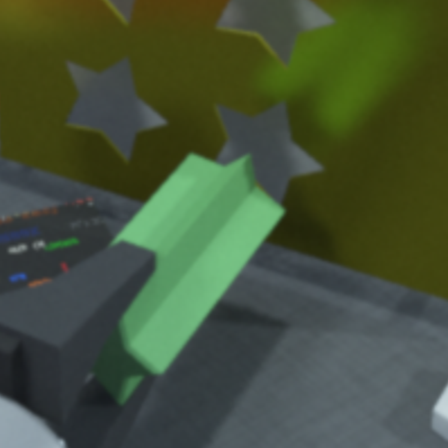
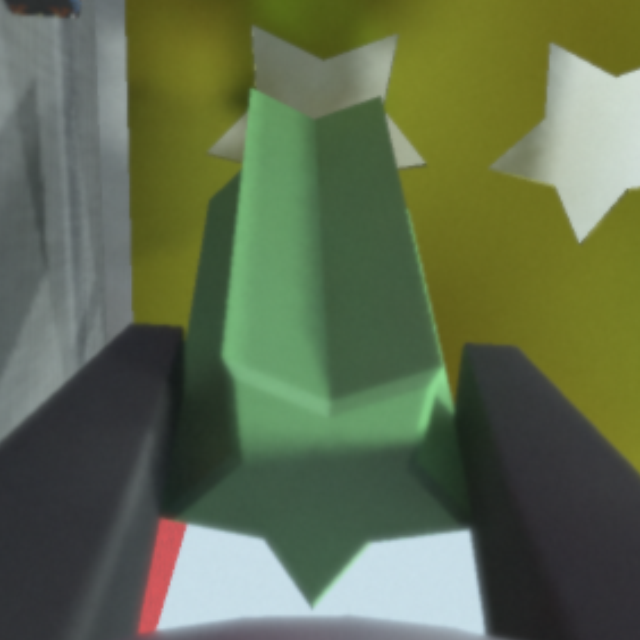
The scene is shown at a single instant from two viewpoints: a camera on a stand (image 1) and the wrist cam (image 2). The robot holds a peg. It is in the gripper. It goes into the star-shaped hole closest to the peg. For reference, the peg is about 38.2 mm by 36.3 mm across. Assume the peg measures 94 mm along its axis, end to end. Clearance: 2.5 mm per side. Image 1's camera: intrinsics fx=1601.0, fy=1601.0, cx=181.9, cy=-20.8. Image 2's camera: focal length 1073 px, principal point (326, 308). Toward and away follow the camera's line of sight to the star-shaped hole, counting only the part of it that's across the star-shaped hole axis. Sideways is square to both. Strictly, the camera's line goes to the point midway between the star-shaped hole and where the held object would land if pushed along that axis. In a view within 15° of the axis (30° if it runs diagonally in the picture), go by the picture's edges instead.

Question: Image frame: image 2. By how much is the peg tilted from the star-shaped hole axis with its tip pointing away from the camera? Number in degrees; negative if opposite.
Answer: 0
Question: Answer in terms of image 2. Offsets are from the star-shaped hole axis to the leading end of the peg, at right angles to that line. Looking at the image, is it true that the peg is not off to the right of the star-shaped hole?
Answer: Yes
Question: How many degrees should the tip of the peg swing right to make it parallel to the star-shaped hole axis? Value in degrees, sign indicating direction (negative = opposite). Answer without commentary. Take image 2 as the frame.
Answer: 0
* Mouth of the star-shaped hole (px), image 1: (261, 151)
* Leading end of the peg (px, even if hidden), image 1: (233, 192)
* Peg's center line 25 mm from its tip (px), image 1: (202, 231)
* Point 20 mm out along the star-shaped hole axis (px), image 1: (238, 180)
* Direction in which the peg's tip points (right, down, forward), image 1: [0.45, -0.42, 0.79]
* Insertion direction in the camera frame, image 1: [0.45, -0.42, 0.79]
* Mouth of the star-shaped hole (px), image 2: (319, 125)
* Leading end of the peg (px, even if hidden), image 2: (310, 172)
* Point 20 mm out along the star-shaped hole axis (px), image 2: (321, 161)
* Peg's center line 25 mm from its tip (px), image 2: (313, 228)
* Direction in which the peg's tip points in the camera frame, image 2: [-0.03, -0.49, 0.87]
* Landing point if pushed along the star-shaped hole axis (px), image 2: (308, 127)
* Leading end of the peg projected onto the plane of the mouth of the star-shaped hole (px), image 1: (262, 156)
